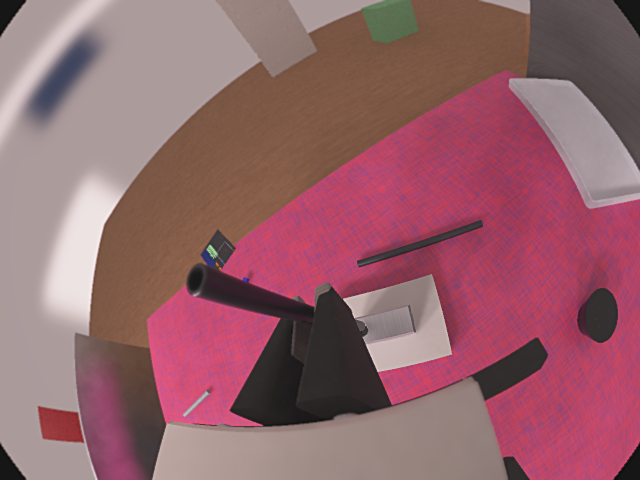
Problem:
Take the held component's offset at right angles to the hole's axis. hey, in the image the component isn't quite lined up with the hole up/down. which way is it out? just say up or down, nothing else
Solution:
up
